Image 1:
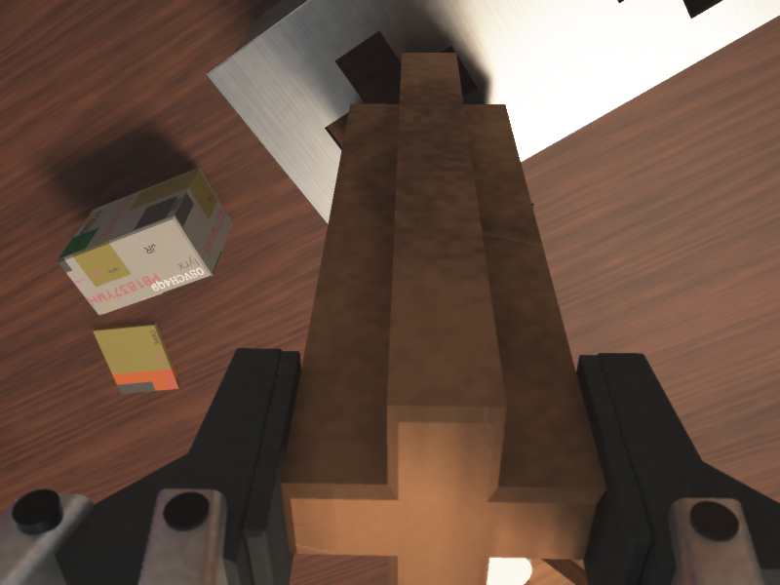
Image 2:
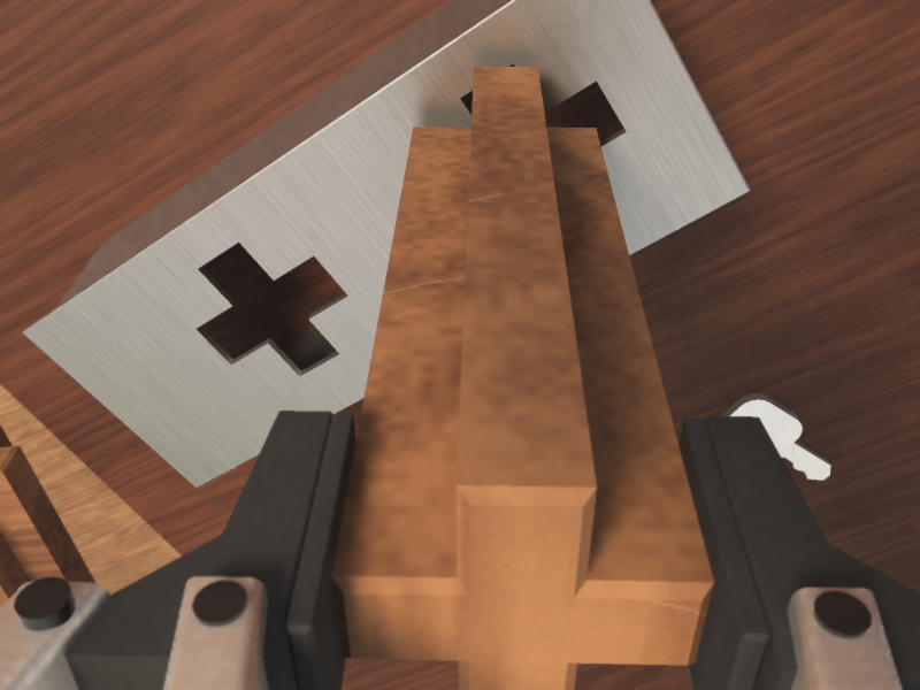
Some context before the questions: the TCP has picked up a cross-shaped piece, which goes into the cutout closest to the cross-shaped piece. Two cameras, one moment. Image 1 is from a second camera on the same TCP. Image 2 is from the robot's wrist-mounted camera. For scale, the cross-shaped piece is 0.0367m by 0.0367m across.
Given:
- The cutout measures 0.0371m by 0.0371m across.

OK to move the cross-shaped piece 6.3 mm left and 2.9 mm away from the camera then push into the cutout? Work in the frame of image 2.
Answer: Not yet. That move goes the wrong way. Turn the cross-shaped piece 34° counterclockwise, as seen from its tail end. Move the cross-shaped piece 6.3 mm right and 2.9 mm away from the camera. Then guide it straight in.
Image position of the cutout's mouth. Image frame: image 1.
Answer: [400, 109]
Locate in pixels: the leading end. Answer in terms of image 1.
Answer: [427, 127]
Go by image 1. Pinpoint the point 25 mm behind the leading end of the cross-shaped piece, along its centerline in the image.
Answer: [428, 172]
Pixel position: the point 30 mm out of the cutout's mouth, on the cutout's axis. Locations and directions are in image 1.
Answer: [398, 161]
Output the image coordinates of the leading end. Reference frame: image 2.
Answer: [503, 153]
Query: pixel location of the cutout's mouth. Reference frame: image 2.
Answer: [533, 153]
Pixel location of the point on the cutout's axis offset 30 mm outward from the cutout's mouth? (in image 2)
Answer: [540, 218]
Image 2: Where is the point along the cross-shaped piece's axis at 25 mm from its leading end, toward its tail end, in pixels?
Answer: [505, 208]
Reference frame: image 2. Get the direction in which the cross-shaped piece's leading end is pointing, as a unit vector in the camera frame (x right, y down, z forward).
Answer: [0.03, -0.58, 0.82]
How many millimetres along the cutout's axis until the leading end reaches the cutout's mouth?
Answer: 5.5 mm
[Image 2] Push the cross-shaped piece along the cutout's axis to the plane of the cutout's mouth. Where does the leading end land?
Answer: [503, 143]
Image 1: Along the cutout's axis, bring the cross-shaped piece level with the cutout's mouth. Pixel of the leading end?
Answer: [426, 118]
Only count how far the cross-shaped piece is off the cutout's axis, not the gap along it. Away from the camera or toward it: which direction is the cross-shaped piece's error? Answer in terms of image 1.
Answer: Away from the camera.
